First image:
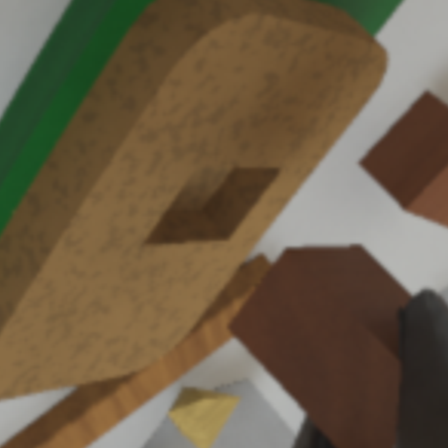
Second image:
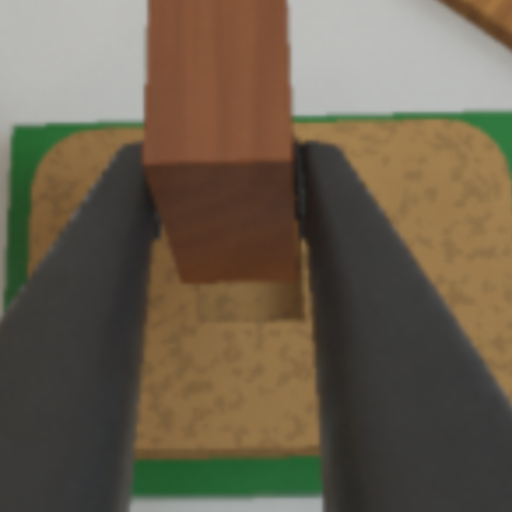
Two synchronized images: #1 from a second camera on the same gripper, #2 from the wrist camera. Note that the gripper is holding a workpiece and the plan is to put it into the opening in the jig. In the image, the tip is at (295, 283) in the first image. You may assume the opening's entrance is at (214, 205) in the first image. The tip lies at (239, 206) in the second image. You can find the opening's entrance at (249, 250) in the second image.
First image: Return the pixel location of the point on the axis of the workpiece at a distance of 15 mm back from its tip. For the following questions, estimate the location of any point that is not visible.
(359, 348)
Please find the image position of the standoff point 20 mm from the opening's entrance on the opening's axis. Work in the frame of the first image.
(289, 290)
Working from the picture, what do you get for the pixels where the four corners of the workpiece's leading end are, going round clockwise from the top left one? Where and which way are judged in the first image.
(285, 245), (360, 243), (304, 315), (225, 327)
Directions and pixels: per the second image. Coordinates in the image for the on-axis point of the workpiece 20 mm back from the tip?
(230, 153)
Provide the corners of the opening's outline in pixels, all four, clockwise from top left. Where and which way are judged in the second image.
(196, 183), (299, 180), (305, 320), (197, 323)
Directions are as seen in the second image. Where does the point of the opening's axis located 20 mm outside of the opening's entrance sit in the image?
(249, 206)
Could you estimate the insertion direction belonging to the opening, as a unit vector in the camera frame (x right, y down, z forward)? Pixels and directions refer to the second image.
[0.09, 0.37, 0.92]
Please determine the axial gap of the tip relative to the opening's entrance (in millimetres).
20 mm
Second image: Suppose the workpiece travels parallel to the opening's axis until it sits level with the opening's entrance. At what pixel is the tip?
(240, 250)
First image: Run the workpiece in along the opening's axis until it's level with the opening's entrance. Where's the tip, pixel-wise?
(219, 198)
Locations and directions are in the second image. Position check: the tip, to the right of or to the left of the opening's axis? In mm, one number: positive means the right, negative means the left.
-2
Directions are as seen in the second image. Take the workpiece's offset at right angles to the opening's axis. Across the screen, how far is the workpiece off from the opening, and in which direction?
2 mm to the left
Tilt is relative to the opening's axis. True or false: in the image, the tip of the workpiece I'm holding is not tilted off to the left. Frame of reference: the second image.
True
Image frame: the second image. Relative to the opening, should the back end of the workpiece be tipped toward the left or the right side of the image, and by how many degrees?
Toward the right side, 3 degrees
